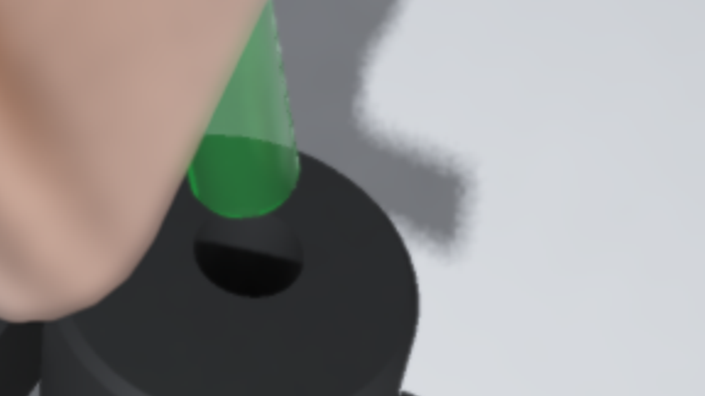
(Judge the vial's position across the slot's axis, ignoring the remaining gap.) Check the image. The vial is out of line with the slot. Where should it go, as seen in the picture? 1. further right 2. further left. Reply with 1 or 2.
1

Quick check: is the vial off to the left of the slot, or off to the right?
It's off to the left.

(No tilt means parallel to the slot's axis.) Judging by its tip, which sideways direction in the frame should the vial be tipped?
Left

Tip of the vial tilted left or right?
Right

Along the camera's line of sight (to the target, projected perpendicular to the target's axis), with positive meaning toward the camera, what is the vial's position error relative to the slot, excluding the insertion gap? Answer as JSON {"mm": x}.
{"mm": 2}

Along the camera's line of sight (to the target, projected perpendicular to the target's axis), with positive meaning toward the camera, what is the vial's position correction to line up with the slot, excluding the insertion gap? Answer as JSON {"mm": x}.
{"mm": -2}

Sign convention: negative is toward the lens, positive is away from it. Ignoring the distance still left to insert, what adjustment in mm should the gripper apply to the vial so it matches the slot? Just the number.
2
